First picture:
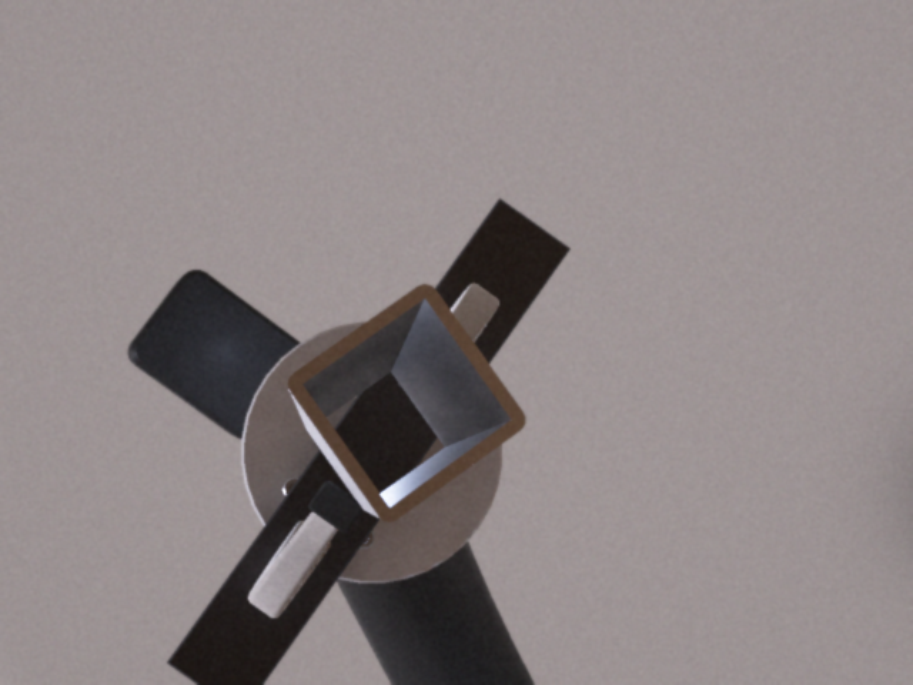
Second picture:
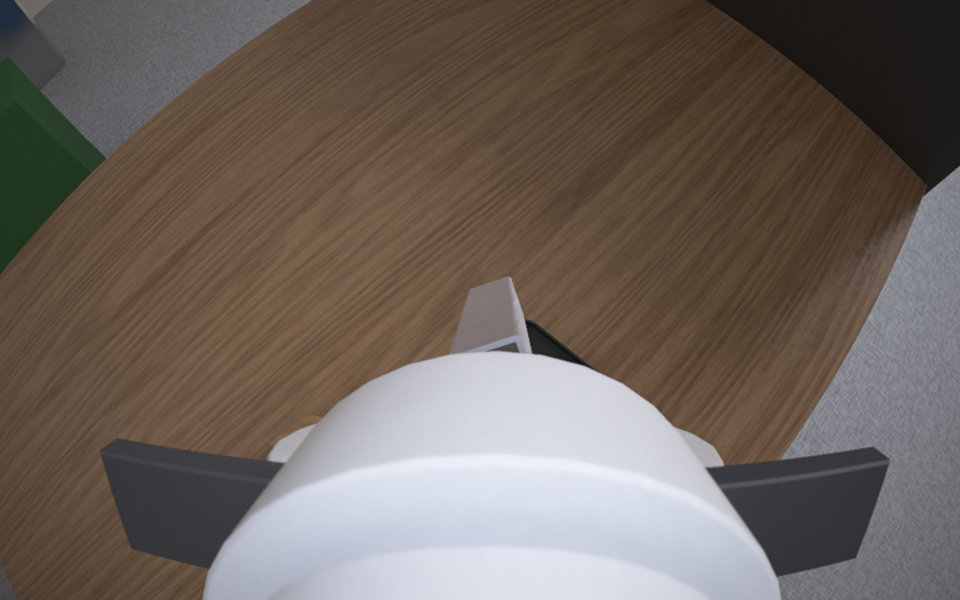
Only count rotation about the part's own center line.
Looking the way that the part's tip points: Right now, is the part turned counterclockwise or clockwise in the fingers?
counterclockwise
